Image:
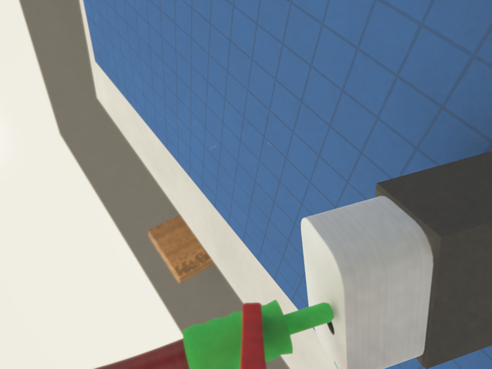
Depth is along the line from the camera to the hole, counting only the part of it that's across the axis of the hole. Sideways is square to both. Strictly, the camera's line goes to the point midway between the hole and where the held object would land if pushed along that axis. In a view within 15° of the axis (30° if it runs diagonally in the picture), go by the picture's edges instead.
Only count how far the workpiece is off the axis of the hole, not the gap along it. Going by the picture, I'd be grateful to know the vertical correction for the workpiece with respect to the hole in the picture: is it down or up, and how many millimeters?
Down, 3.0 mm

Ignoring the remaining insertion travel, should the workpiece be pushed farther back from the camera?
Yes.

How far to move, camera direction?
8.4 mm away from the camera.

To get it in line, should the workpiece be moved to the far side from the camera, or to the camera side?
To the far side from the camera, 8.4 mm.
